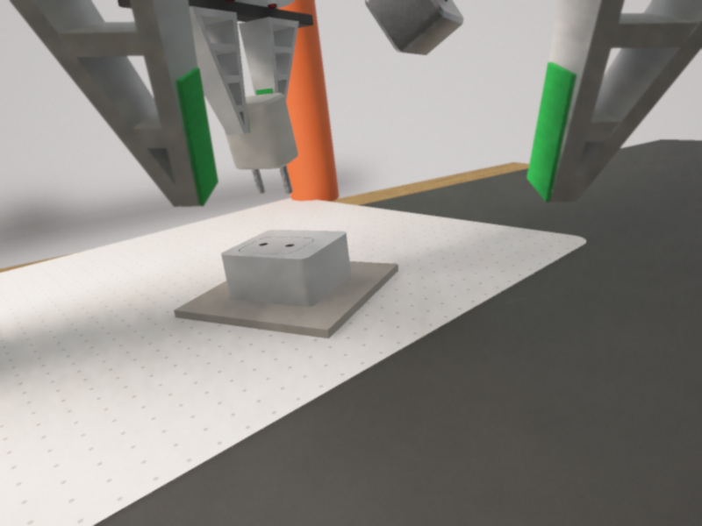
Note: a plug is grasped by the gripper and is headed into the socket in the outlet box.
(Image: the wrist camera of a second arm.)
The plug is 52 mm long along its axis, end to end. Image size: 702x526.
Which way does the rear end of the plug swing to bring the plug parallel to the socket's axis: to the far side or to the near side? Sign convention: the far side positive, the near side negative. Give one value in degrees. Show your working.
If it were straight, the plug would be seen about 80° from end-on
It's seen about 71° from end-on
Its rear end leans 80 - 71 = 9° to the near side, so its tip points to the far side
Final answer: 9
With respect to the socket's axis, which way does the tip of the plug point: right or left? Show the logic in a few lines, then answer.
Tip at [275, 192]
50 mm back along its center line: [251, 104]
If it were straight, that would be at [260, 101]
The difference has a component of 9.2 px left
At about 1.9 px/mm, that's 9.2 / 1.9 = 4.8 mm
Its rear end leans asin(4.8 / 50) = 6° that way, so its tip points right
Final answer: right
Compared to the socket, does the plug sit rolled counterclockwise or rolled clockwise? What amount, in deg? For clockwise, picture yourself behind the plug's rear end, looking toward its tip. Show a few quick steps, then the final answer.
Across its tip, its midline runs from [258, 192] to [292, 192]
Matched to the socket, that would run from [259, 192] to [292, 192]
So it's rolled about 1° counterclockwise
Final answer: counterclockwise, 1 deg
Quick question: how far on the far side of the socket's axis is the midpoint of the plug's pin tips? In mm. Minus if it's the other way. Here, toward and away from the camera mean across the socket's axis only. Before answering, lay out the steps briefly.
Tip at [275, 192], socket at [276, 244]
Gap along the axis ≈ 31.1 mm
Pushed straight in, it lands at [283, 244]
Its miss has a component of 0.7 px to the near side
Scale that way ≈ 0.46 px/mm
Offset = 0.7 / 0.46 = 1.5 mm
Final answer: -1.5
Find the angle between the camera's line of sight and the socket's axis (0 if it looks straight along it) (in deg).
74 deg
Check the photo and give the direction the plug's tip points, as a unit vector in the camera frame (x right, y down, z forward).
[0.17, 0.86, 0.48]
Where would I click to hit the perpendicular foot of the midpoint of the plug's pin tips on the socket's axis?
[267, 193]
